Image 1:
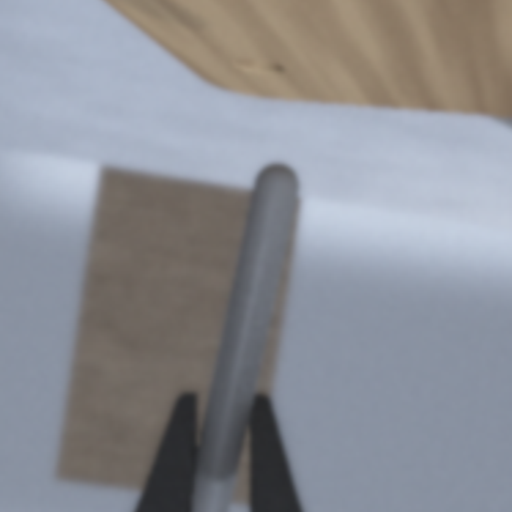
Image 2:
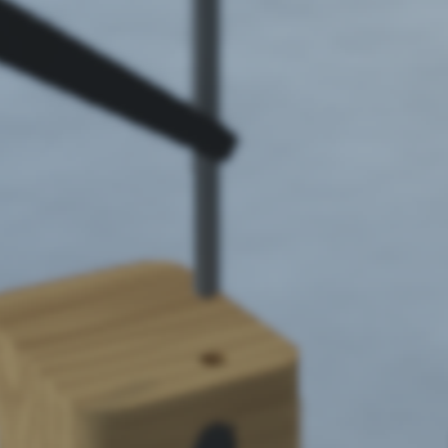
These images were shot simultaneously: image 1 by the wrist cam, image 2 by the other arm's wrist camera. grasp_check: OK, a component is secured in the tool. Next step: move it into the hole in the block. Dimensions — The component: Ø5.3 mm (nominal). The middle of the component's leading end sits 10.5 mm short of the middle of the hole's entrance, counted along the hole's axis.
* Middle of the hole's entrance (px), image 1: (258, 66)
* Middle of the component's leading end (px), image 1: (281, 163)
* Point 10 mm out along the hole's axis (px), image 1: (245, 154)
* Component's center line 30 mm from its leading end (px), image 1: (226, 418)
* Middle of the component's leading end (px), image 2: (207, 298)
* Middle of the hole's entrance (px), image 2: (214, 359)
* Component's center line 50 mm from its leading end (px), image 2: (206, 35)
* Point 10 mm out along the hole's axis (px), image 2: (212, 309)
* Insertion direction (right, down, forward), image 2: [0.01, 0.91, 0.42]
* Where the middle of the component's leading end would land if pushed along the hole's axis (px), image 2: (209, 350)
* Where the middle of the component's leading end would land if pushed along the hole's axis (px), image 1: (295, 71)
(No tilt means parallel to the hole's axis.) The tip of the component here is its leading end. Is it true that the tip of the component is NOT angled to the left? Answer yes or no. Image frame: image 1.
yes
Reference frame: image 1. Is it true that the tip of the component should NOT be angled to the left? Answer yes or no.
no
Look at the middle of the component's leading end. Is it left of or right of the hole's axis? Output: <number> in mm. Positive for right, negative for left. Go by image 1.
4.2
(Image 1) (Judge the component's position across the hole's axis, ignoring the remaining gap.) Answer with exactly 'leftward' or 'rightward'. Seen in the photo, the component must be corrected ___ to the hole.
leftward
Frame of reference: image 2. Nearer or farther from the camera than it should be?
farther
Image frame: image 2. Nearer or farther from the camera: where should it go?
nearer
